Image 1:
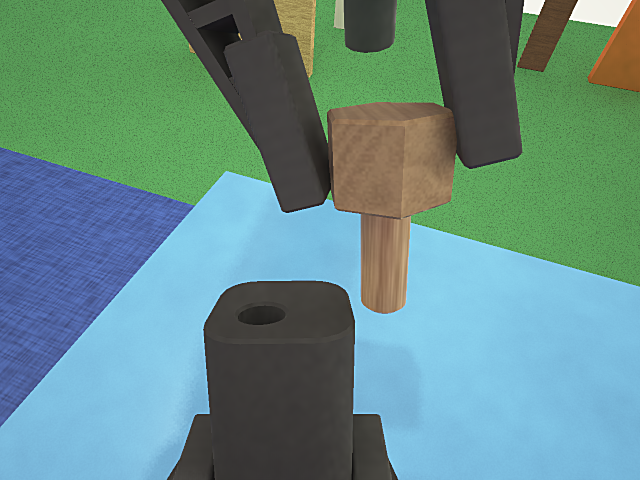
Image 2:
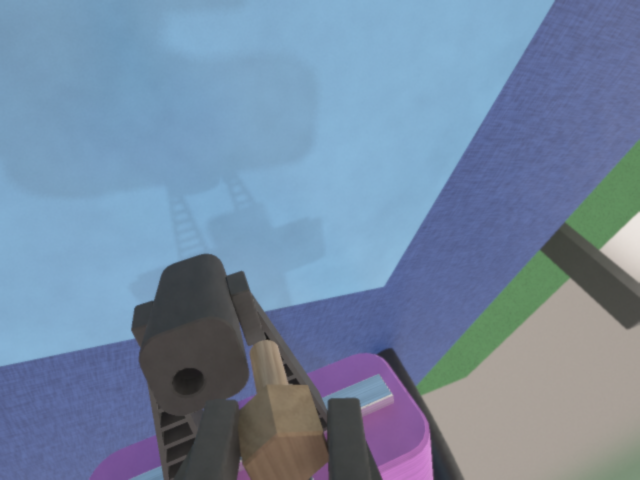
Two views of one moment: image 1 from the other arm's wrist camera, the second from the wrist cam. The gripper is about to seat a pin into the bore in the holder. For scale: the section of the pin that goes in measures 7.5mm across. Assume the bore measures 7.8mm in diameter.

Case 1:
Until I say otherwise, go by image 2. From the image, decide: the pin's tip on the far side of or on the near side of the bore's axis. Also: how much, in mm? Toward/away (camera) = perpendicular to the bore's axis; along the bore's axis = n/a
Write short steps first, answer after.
Image 2: tip at [263, 349], bore at [188, 382]
Image 1: tip at [383, 303], bore at [261, 312]
Let g be the gap along the axis, d the offset away from image 2's camera, and s the offset to the right in image 2
s ≈ 19.6 mm
In image 2 it looks -7.0 mm out along the axis: 0.55 g + 0.82 d - 0.13 s = -7.0
In image 1 it looks 0.2 mm out along the axis: 0.91 g - 0.39 d - 0.14 s = 0.2
Solving: g = 0.7 mm, d = -5.9 mm
Final answer: near side, 5.9 mm
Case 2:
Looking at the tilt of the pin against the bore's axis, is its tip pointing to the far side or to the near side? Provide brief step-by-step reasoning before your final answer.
Tip at [263, 349]
30 mm back along its center line: [288, 455]
If it were straight, that would be at [288, 430]
The difference has a component of 28.2 px to the far side
At about 4.33 px/mm, that's 28.2 / 4.33 = 6.5 mm
Its back end leans asin(6.5 / 30) = 13° that way, so its tip points to the near side
Final answer: near side
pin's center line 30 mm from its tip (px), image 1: [387, 121]
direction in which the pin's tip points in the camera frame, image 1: [0.05, 0.90, 0.43]
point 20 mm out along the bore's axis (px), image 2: [185, 440]
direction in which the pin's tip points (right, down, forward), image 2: [-0.28, -0.44, 0.86]
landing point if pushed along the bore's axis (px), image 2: [263, 347]
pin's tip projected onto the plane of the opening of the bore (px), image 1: [382, 307]
